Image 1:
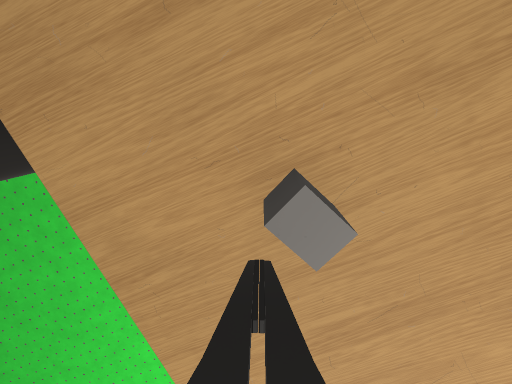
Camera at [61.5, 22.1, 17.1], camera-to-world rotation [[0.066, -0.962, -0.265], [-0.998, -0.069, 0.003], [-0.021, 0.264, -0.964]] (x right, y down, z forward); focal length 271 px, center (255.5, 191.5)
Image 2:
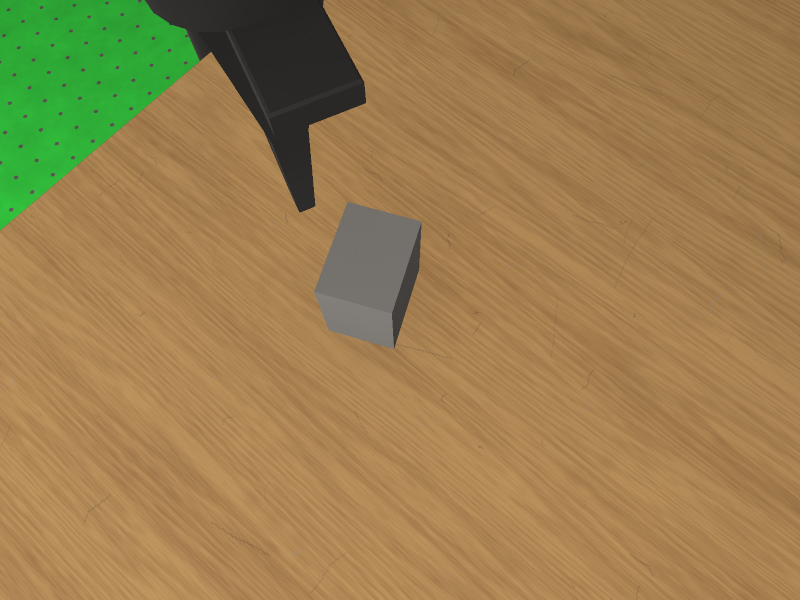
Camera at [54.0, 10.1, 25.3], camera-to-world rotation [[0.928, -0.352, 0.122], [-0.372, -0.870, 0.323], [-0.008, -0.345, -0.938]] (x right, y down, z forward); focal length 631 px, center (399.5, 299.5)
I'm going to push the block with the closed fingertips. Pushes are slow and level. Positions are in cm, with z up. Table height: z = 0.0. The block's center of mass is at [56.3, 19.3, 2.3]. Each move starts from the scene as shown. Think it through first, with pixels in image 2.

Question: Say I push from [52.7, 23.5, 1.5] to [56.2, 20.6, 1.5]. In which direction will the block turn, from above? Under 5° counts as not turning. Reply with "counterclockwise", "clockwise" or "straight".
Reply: Center of mass: [372, 279]
Path: [257, 229] to [359, 260]
Looking along the push, its line passes 0.9 cm left of the center of mass.
Pushing on the left turns it clockwise.
Answer: clockwise

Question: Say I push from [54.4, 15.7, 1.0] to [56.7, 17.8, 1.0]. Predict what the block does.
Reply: Center of mass: [372, 279]
Path: [362, 386] to [397, 319]
Looking along the push, its line passes 1.5 cm right of the center of mass.
Pushing on the right turns it counterclockwise.
Answer: It slides, and turns counterclockwise by about 30° (seen from above).
